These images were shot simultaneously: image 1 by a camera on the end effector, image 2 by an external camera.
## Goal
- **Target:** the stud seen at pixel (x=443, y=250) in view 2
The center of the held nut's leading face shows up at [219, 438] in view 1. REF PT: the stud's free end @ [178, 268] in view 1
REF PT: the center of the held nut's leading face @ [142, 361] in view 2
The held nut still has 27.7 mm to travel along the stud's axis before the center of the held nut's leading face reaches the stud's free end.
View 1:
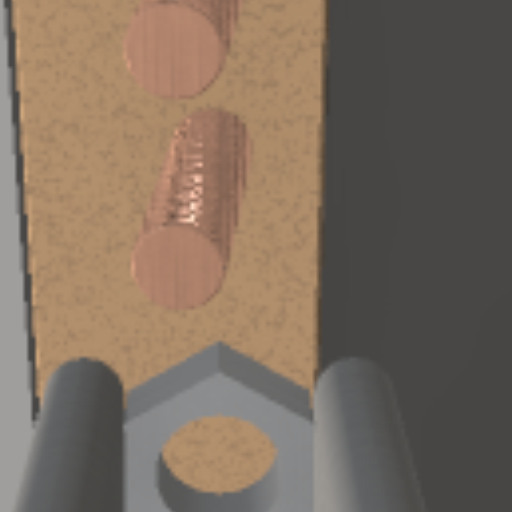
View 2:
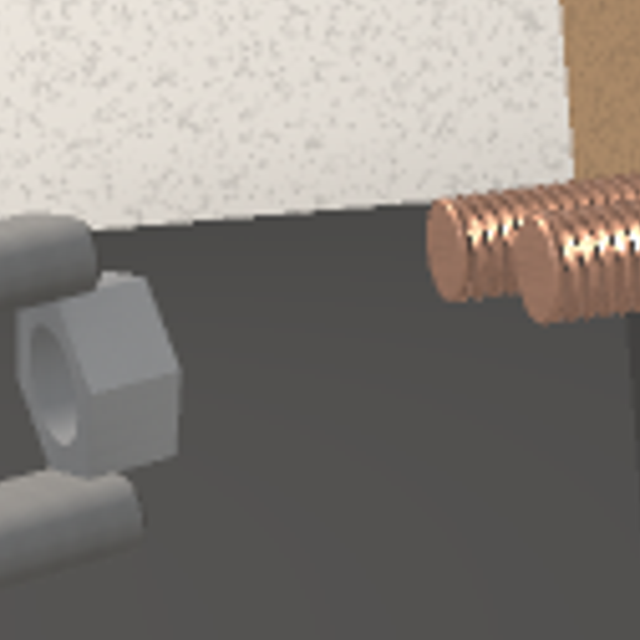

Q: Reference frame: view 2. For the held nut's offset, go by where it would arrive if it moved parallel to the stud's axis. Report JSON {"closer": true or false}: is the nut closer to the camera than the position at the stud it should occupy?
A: {"closer": false}
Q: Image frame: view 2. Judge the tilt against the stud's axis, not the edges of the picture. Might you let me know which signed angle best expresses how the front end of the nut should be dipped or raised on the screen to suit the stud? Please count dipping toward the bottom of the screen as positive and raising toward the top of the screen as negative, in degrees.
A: +6°
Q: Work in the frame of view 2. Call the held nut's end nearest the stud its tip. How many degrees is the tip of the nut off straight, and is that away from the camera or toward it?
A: 6°, away from the camera
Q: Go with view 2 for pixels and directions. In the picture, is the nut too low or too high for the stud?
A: It's too low in the picture.
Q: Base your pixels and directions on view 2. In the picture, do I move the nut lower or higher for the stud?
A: Move it higher in the picture.
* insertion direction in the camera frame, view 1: [0.09, -0.50, 0.86]
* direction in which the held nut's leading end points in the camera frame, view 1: [0.00, -0.39, 0.92]
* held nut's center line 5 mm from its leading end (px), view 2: [90, 375]
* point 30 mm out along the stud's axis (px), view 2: [123, 293]
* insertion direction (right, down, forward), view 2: [0.90, -0.08, 0.43]
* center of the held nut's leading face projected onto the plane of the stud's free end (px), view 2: [433, 319]
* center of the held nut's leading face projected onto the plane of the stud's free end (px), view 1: [243, 309]
